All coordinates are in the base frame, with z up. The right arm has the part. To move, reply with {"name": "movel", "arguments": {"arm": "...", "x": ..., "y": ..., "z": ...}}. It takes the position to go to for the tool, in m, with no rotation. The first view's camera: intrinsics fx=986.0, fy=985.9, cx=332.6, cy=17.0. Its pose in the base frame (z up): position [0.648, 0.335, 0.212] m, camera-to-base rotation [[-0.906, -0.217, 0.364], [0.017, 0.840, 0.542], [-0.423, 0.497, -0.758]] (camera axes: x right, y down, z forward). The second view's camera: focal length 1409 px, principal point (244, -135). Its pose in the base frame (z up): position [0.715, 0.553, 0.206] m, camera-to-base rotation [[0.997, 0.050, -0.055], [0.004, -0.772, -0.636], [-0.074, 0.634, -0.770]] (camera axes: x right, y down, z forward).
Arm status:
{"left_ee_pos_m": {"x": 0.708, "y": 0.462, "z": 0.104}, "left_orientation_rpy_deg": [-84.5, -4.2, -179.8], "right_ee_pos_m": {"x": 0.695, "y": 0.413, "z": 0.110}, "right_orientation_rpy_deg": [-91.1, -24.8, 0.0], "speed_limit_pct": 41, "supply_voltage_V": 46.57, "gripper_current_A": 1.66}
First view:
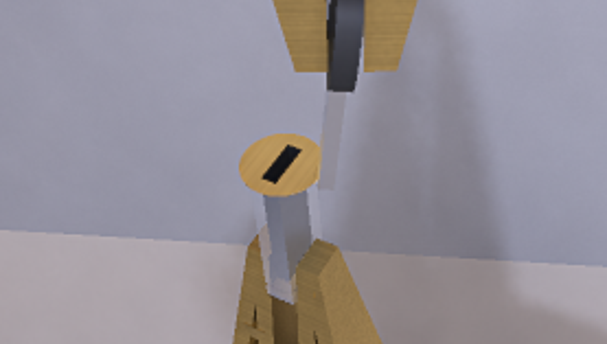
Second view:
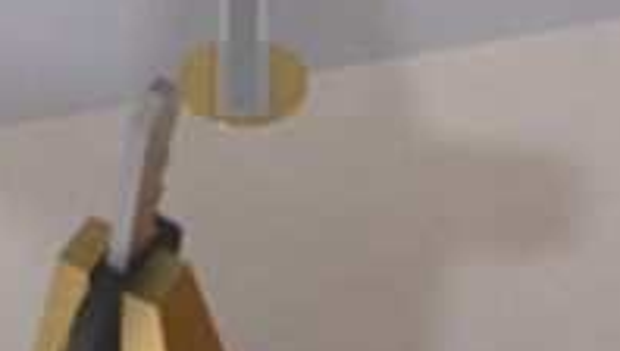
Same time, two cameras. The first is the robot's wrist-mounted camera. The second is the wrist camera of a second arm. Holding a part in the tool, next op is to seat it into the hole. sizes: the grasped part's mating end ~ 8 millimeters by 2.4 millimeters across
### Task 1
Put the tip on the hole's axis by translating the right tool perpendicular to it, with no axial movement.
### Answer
{"name": "movel", "arguments": {"arm": "right", "x": 0.703, "y": 0.413, "z": 0.109}}
